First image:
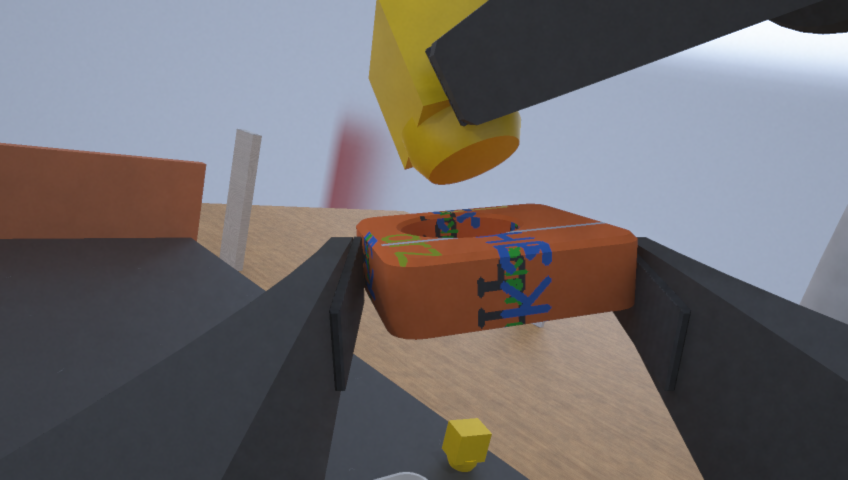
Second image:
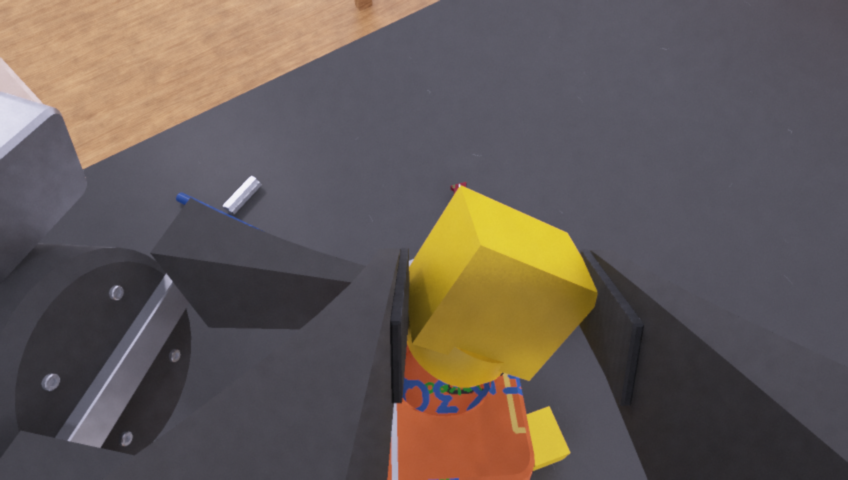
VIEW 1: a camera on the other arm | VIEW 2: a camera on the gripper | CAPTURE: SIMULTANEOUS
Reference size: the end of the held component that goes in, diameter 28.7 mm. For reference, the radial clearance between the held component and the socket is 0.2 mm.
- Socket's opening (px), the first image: (459, 224)
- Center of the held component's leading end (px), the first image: (474, 161)
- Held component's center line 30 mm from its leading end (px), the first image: (430, 59)
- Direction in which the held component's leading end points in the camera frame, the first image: [0.36, 0.91, -0.23]
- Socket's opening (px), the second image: (442, 366)
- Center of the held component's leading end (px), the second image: (446, 350)
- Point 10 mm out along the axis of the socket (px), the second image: (443, 347)
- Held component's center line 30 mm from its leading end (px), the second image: (508, 266)
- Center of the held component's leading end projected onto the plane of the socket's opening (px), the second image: (444, 380)
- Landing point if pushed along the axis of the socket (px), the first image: (475, 222)

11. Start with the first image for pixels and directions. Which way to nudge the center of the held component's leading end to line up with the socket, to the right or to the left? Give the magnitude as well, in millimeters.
Left, 4 mm

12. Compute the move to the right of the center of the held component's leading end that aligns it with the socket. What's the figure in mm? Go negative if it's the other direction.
-4

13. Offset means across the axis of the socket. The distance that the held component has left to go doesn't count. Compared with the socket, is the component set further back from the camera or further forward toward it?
Further back

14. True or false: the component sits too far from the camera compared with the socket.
True

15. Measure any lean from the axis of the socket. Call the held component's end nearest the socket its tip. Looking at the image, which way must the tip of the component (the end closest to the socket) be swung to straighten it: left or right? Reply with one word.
left

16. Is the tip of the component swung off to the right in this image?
Yes.

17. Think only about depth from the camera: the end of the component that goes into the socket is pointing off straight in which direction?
Toward the camera

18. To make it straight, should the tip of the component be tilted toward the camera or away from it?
The tip should be tilted 25° away from the camera.

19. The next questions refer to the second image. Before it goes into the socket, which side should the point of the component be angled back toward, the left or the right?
It should be angled back toward the right.
